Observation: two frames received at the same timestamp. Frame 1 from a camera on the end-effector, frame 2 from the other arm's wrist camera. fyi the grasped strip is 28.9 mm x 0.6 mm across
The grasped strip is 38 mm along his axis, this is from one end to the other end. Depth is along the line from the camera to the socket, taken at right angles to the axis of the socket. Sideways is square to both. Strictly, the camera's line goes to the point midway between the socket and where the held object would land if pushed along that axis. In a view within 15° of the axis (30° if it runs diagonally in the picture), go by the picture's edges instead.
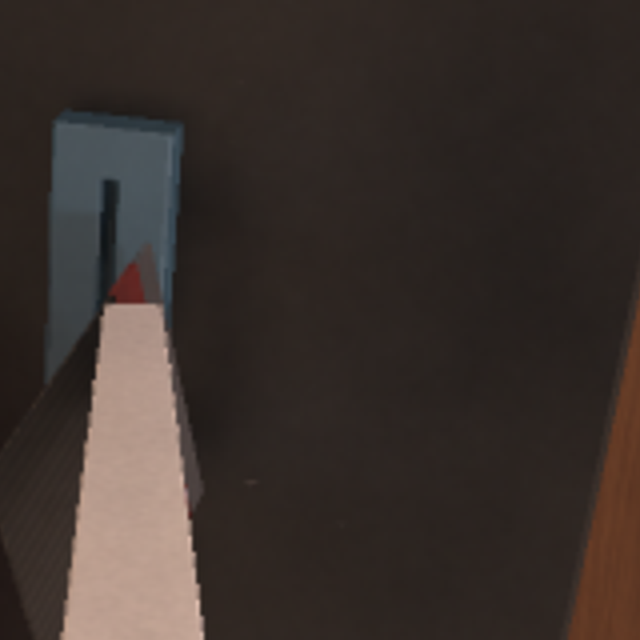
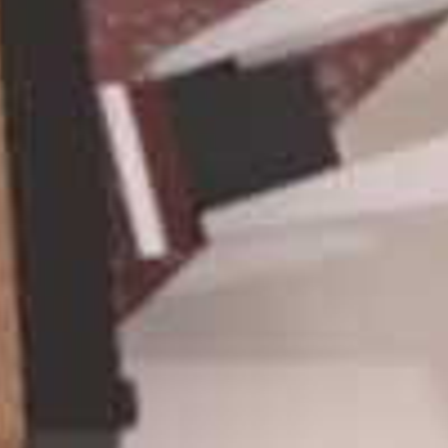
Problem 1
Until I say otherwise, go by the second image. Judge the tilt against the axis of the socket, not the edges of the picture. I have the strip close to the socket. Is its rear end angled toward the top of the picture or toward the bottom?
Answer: Top

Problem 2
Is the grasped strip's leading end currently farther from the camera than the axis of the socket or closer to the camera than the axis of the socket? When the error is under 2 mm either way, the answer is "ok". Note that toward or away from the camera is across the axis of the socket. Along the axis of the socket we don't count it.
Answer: Closer

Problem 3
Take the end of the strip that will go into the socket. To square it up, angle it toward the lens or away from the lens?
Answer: Away from the lens

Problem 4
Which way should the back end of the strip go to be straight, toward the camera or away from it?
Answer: Toward the camera, by 11°.

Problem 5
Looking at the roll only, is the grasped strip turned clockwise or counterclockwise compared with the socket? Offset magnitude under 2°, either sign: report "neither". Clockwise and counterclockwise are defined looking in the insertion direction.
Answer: Counterclockwise

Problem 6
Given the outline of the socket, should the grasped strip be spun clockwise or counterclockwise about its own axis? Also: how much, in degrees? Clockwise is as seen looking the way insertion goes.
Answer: Clockwise, 12°

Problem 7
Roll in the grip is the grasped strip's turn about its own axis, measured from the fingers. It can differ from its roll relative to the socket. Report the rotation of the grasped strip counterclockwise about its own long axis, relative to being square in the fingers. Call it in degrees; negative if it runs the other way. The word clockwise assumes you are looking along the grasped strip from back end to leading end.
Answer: 12
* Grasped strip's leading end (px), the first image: [175, 372]
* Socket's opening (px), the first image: [102, 326]
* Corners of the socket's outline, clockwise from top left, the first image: [101, 180], [117, 182], [103, 460], [89, 458]
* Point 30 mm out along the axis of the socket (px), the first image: [17, 452]
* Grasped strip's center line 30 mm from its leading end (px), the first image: [65, 561]
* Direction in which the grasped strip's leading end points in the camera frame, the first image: [0.33, -0.57, 0.75]
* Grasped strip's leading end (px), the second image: [120, 171]
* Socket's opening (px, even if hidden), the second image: [102, 211]
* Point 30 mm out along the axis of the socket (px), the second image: [283, 206]
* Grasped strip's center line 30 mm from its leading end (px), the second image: [291, 145]
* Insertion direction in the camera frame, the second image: [-1.00, 0.04, 0.05]
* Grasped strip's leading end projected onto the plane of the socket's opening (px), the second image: [104, 171]
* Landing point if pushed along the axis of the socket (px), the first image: [180, 363]

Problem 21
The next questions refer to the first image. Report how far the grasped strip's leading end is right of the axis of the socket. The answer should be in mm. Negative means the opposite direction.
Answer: 8.6

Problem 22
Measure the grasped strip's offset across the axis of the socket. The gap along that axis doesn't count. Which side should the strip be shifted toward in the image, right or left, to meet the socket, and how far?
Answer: Left, 8.6 mm

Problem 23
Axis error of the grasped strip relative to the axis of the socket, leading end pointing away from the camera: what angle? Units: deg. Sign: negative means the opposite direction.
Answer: -13

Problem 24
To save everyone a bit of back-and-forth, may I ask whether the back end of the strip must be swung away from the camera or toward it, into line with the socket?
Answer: Toward
